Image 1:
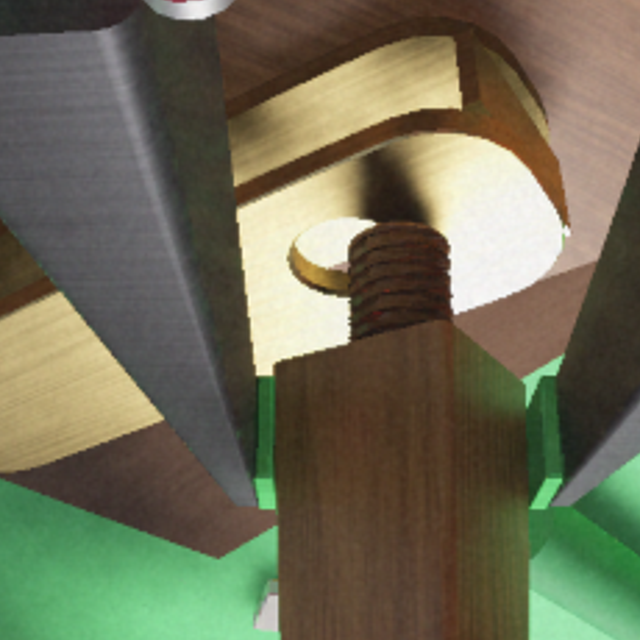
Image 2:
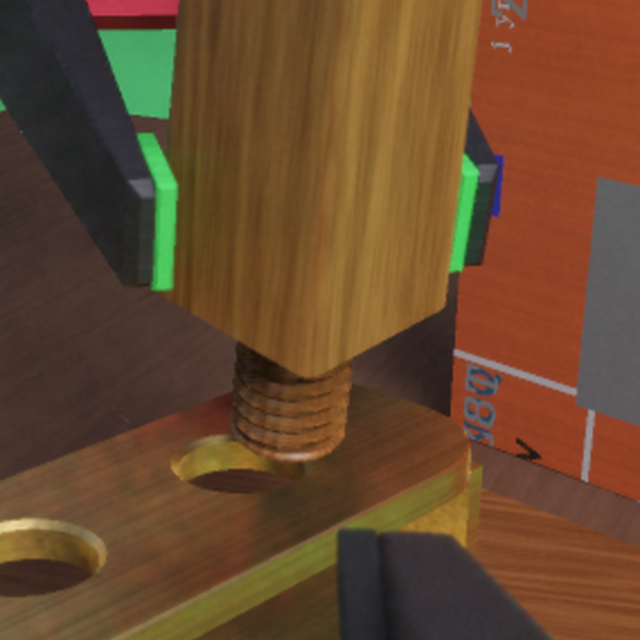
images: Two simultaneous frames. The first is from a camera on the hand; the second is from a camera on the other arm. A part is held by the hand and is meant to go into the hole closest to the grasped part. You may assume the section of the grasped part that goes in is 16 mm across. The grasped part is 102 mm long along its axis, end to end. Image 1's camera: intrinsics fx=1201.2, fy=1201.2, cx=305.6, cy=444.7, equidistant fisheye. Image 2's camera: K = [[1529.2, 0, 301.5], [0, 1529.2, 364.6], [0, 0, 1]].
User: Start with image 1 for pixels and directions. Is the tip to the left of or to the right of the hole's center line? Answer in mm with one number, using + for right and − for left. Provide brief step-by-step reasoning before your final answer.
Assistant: Tip at (399, 245), hole at (347, 259)
Gap along the axis ≈ 1.6 mm
Pushed straight in, it lands at (398, 237)
Its miss has a component of 51.9 px right
Scale that way ≈ 6.54 px/mm
Offset = 51.9 / 6.54 = 7.9 mm
=> 7.9

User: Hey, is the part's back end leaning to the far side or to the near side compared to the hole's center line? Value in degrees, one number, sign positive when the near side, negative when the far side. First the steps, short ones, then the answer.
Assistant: If it were straight, the part would be seen about 48° from end-on
It's seen about 61° from end-on
Its back end leans 61 - 48 = 13° to the far side, so its tip points to the near side
=> -13

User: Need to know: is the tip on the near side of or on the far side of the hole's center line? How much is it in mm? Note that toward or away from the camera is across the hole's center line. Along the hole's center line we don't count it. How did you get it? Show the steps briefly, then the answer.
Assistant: Image 1: tip at (399, 245), hole at (347, 259)
Image 2: tip at (286, 430), hole at (241, 462)
Let g be the gap along the axis, d the offset away from image 1's camera, and s the offset to the right in image 1
s ≈ 7.9 mm
In image 1 it looks -2.1 mm out along the axis: 0.75 g + 0.66 d - 0.02 s = -2.1
In image 2 it looks 4.4 mm out along the axis: 0.91 g - 0.41 d + 0.12 s = 4.4
Solving: g = 1.6 mm, d = -4.8 mm
=> Near side, 4.8 mm
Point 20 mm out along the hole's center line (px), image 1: (348, 364)
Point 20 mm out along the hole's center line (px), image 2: (242, 320)
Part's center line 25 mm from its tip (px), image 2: (303, 271)
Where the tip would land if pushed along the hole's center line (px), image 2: (286, 441)

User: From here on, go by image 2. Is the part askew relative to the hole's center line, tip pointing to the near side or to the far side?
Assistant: Far side

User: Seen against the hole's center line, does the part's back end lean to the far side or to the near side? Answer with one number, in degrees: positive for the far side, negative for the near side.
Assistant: -12
